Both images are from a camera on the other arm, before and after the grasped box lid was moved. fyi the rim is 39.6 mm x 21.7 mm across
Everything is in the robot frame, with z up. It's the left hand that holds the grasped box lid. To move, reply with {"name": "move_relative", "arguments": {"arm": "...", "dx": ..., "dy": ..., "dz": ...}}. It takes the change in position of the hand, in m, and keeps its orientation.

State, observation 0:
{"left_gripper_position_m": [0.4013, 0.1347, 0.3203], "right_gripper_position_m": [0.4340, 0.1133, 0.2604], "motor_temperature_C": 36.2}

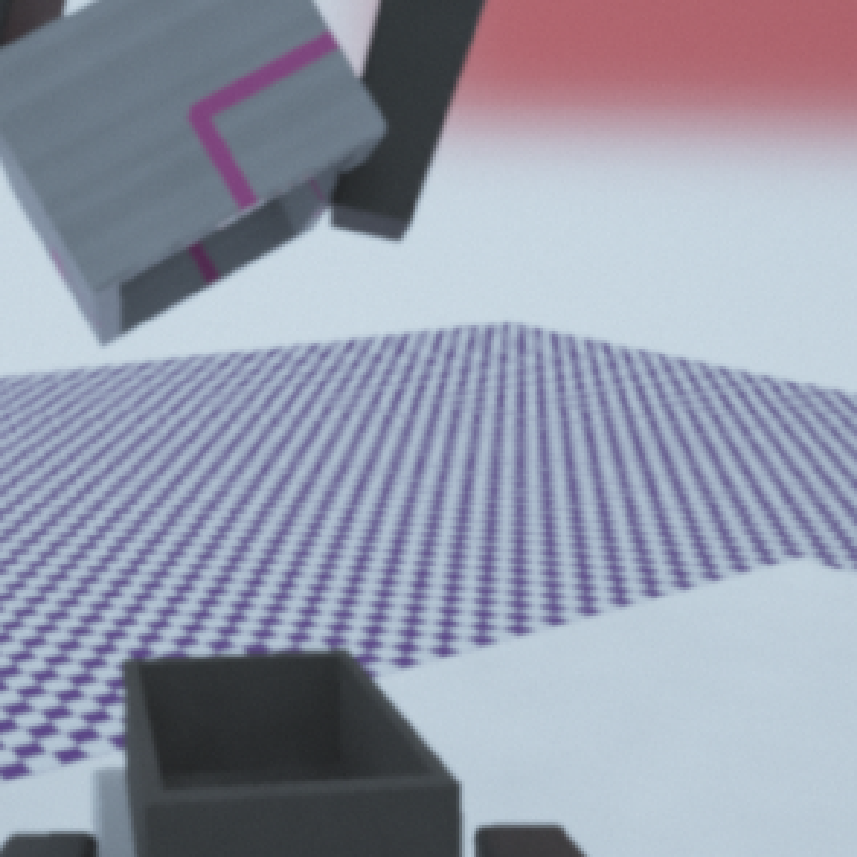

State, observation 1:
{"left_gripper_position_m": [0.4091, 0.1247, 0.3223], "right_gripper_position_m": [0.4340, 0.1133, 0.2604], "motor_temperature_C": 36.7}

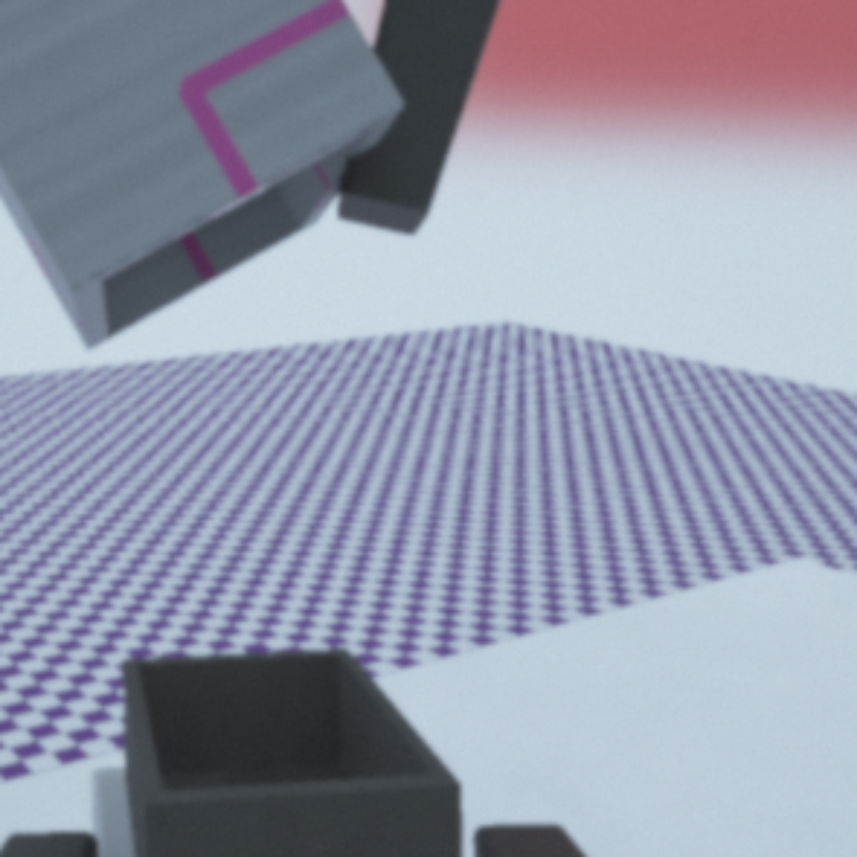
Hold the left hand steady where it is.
{"name": "move_relative", "arguments": {"arm": "left", "dx": 0.0000, "dy": 0.0000, "dz": 0.0000}}

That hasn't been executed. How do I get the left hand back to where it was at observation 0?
{"name": "move_relative", "arguments": {"arm": "left", "dx": -0.0078, "dy": 0.0100, "dz": -0.0020}}
